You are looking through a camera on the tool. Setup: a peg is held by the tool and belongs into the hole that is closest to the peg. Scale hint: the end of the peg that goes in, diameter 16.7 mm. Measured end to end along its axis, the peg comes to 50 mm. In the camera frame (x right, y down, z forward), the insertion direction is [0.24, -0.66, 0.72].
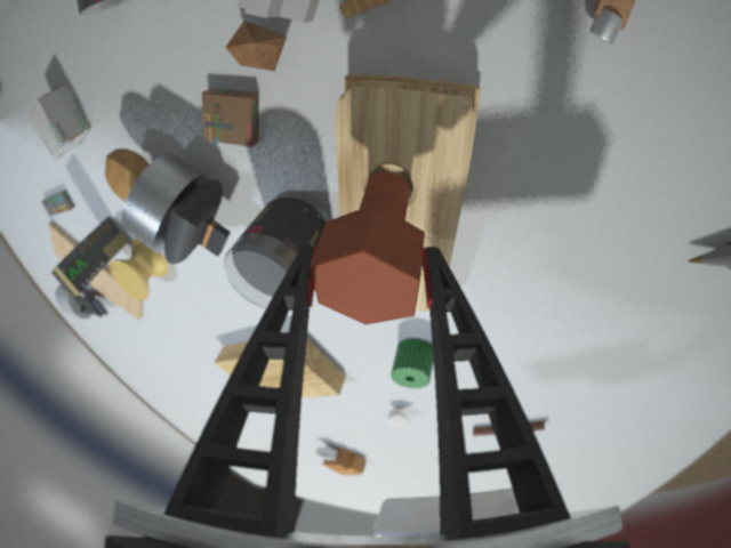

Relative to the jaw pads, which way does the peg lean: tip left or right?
right
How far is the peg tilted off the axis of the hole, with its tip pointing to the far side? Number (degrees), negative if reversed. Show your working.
Tip at [388, 188]
50 mm back along its center line: [364, 292]
If it were straight, that would be at [353, 276]
The difference has a component of 12.0 px to the far side
At about 2.52 px/mm, that's 12.0 / 2.52 = 4.8 mm
Its rear end leans asin(4.8 / 50) = 6° that way, so its tip points to the near side
Final answer: -6
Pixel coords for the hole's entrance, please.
[389, 187]
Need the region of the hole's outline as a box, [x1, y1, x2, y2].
[366, 166, 413, 208]
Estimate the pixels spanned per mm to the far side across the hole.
2.2
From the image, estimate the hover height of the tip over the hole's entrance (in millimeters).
1.6
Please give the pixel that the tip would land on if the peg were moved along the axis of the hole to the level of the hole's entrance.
[388, 187]
